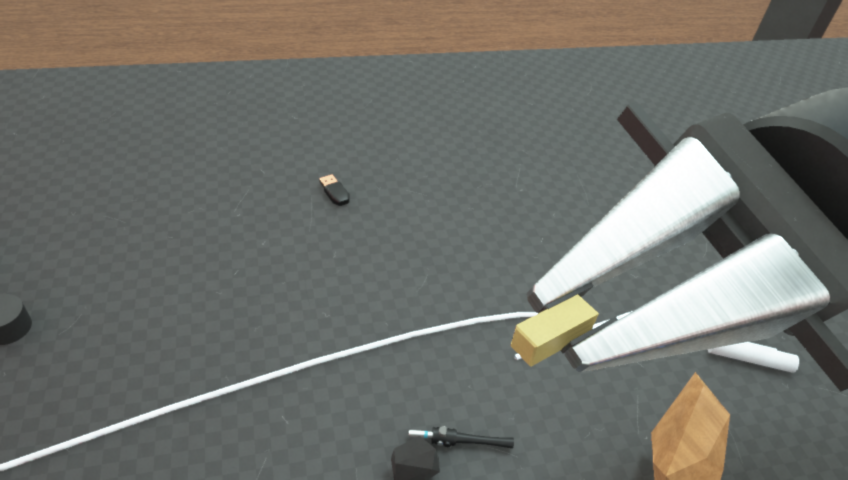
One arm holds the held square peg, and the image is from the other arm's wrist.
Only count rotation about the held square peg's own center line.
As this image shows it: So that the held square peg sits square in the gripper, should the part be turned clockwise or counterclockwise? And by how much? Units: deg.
19° clockwise
